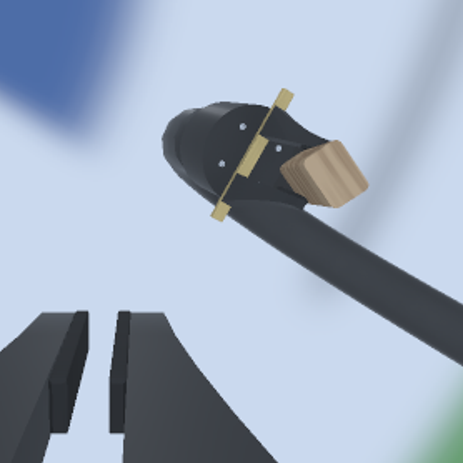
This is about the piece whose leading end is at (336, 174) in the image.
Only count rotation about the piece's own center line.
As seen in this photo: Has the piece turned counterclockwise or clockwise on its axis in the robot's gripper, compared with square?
clockwise

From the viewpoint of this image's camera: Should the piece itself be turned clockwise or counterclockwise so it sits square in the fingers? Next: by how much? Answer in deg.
27° counterclockwise

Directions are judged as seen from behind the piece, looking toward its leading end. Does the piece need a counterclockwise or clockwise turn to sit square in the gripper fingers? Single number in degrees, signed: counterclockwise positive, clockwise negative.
-27
